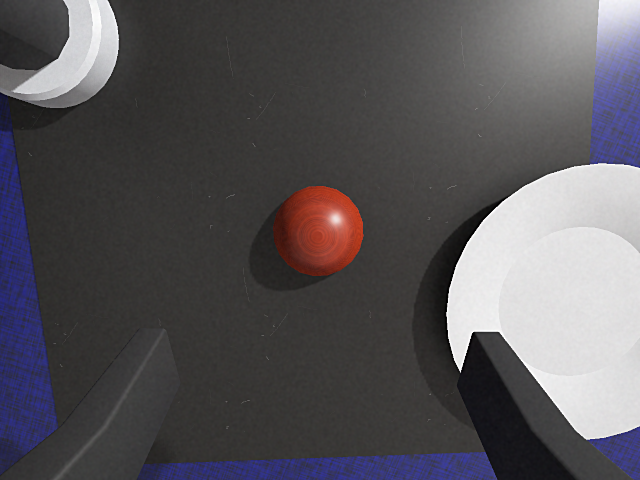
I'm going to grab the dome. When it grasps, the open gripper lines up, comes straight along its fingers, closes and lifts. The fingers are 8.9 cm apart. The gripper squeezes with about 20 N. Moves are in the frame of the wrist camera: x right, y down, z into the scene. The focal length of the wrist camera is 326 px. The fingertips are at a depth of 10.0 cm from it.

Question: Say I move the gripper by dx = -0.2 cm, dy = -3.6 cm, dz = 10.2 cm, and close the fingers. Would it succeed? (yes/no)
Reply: no

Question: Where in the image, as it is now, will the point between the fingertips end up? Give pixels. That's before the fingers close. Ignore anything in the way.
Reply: (316, 241)

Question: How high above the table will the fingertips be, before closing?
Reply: 2.6 cm

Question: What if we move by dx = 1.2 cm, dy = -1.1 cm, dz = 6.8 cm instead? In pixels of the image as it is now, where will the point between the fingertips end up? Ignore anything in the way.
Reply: (342, 288)

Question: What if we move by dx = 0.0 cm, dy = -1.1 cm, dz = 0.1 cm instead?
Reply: (319, 321)

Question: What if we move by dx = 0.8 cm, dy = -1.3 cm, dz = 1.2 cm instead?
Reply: (341, 309)

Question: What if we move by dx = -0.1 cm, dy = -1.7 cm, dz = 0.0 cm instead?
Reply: (317, 304)

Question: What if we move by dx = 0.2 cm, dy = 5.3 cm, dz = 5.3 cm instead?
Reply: (323, 430)

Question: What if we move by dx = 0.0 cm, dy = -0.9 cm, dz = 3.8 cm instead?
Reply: (319, 306)

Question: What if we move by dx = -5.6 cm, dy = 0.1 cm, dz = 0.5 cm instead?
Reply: (145, 355)

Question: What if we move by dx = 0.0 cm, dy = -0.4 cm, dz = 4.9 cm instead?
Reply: (319, 310)
